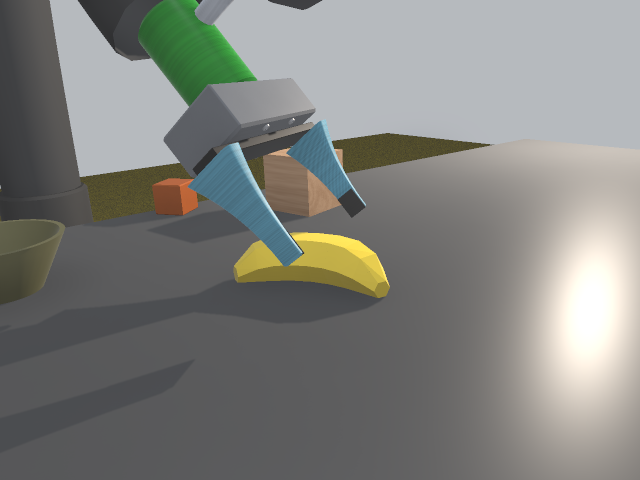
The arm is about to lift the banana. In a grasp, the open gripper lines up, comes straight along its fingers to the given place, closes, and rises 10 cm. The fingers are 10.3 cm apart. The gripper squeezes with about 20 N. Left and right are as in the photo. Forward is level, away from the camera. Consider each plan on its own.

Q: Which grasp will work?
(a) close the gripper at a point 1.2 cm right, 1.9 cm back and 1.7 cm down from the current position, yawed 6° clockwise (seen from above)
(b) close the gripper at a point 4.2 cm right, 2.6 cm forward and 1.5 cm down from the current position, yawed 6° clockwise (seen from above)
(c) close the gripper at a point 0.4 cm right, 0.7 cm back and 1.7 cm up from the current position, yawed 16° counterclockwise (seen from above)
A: (a)
